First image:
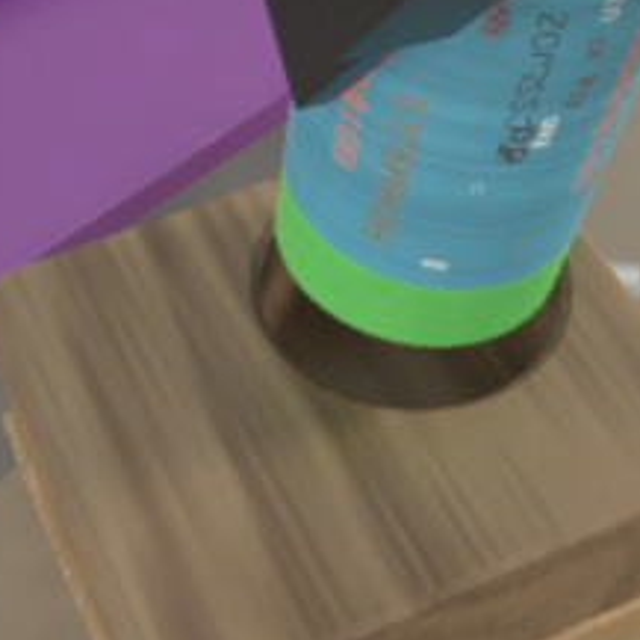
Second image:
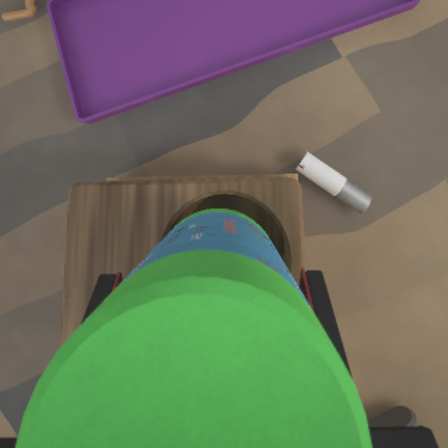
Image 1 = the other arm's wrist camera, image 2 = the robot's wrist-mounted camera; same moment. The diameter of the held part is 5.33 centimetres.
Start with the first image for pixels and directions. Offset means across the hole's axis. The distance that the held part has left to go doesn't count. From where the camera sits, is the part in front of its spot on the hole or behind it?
in front

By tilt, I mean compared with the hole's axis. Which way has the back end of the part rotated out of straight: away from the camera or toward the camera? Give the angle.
Away from the camera, 3°

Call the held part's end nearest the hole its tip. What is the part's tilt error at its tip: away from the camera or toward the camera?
The tip is off by 3° toward the camera.

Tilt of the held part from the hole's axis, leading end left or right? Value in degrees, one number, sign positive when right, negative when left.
-6

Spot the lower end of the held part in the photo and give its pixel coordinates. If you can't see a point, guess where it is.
[415, 241]

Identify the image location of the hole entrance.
[410, 277]

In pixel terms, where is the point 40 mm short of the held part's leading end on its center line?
[464, 64]

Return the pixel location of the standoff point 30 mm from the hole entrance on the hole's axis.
[425, 165]

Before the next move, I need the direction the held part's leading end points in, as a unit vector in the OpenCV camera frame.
[-0.11, 0.52, 0.85]

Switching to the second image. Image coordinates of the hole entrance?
[224, 258]

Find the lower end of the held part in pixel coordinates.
[217, 269]

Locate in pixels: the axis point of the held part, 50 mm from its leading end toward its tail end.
[212, 313]

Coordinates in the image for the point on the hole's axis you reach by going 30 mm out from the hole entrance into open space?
[214, 275]

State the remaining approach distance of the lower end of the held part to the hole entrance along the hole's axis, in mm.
13 mm

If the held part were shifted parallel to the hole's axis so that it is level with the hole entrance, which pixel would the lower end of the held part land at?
[221, 262]

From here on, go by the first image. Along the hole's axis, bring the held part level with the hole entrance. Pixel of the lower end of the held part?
[409, 286]

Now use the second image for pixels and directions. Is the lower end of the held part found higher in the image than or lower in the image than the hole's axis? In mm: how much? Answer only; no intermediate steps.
Lower, 2 mm

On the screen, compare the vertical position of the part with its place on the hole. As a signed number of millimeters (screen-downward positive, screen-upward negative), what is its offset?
+2 mm
